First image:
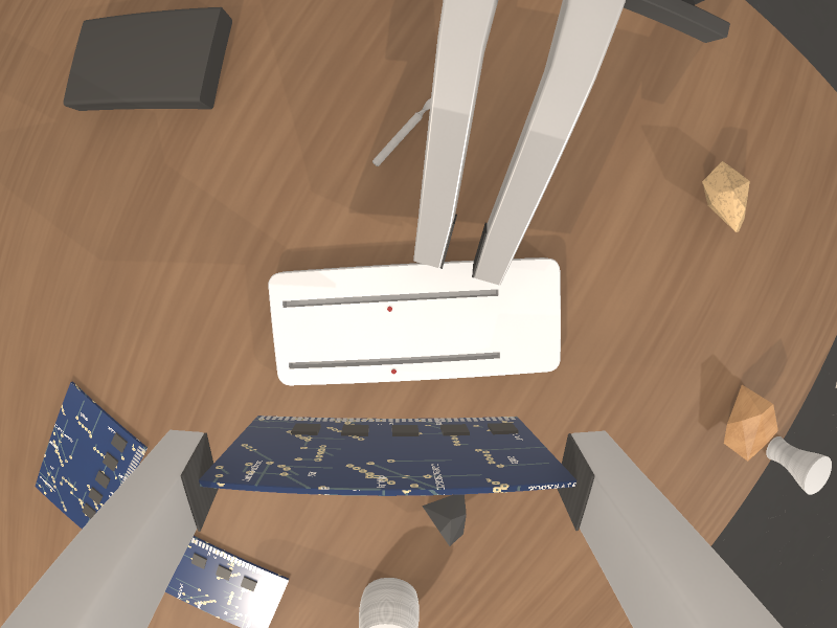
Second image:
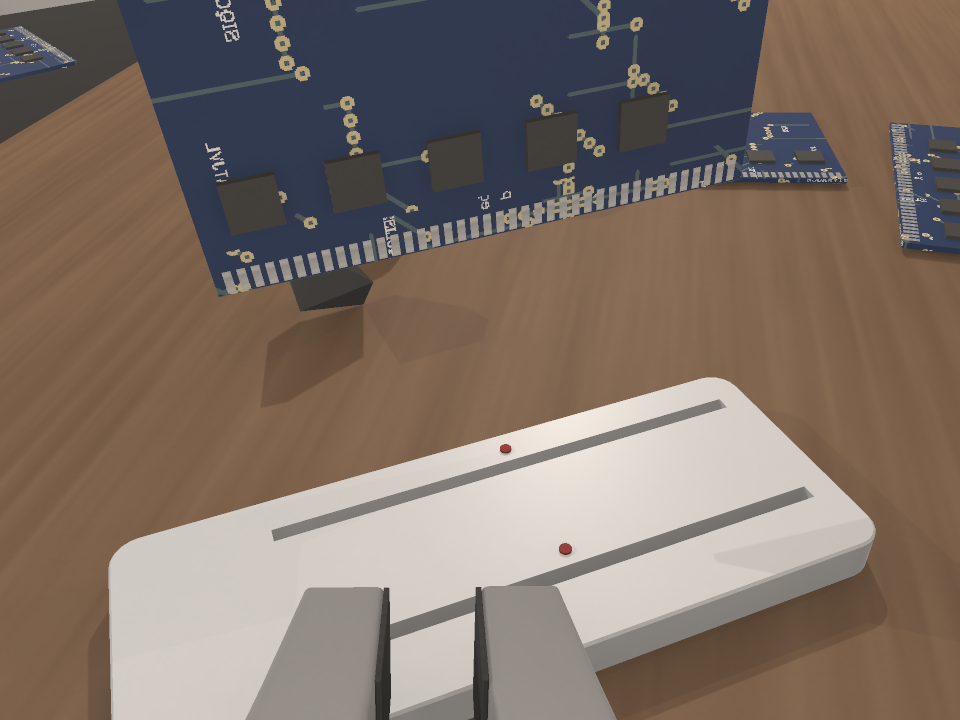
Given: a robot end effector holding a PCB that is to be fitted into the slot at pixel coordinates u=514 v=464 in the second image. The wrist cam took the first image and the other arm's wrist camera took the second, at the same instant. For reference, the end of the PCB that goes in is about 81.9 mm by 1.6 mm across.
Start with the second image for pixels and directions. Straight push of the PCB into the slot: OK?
No. Swing the PCB's tail end 5° away from the camera, pivoting on its leading end. Roll it 4° counterclockwise, as seen from its tail end. Shift the PCB 2 mm right and 8 mm toward the camera. Then guide it straight in.
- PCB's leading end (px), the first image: [387, 420]
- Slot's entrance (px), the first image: [393, 361]
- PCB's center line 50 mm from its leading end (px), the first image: [387, 489]
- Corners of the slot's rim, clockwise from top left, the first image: [290, 362], [497, 352], [497, 358], [291, 368]
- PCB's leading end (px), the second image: [492, 232]
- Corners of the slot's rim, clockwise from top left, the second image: [277, 528], [714, 400], [722, 408], [280, 539]
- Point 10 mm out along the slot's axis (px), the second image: [513, 420]
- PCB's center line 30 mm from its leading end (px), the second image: [479, 33]
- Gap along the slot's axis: 40 mm
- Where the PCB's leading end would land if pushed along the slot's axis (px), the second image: [500, 432]
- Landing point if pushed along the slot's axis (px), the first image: [392, 382]
